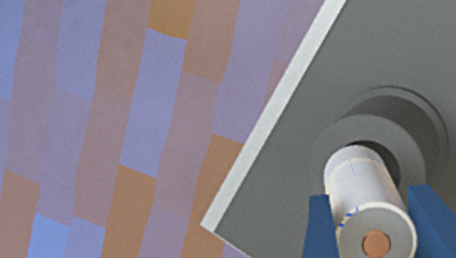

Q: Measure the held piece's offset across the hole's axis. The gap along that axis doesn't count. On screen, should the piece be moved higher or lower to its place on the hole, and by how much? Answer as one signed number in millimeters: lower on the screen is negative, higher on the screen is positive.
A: -2.5 mm
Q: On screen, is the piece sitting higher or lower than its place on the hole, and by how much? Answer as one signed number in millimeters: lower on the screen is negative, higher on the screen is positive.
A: +2.5 mm
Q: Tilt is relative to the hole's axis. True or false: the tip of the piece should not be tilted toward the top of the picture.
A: False
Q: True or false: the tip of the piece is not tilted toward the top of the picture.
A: True
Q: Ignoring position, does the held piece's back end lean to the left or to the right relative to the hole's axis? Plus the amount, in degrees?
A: Right, 16.7°
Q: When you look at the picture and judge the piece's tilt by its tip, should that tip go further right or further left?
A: The tip should go further right.
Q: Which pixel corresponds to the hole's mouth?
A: (365, 174)
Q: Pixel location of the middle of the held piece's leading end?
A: (355, 175)
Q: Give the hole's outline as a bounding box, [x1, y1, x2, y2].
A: [331, 140, 400, 208]
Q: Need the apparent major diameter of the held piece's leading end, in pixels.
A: 62 px
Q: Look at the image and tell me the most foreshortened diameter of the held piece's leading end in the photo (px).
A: 60 px
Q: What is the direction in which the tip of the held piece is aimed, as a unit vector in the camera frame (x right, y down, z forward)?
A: [-0.03, -0.33, 0.94]
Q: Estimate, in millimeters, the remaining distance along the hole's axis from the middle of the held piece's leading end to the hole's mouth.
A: 10.5 mm
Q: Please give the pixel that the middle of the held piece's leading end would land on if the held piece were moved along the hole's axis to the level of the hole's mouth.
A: (364, 164)
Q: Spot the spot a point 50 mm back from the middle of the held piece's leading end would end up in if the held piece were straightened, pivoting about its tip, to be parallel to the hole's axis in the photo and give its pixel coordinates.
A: (292, 250)
